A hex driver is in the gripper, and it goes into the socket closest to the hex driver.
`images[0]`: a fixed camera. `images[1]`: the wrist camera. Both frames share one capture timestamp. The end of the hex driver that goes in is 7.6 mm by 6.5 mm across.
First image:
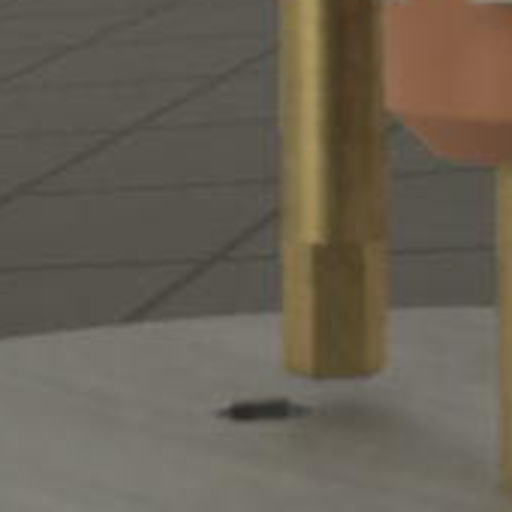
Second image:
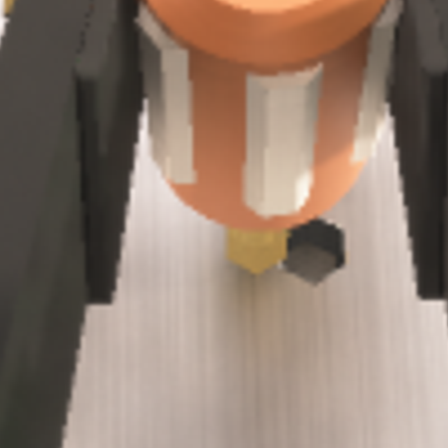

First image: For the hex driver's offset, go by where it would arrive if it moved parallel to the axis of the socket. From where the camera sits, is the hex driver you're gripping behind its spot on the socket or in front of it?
Behind

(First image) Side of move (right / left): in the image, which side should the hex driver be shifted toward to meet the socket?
Left

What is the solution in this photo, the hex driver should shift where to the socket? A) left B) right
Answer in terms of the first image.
A
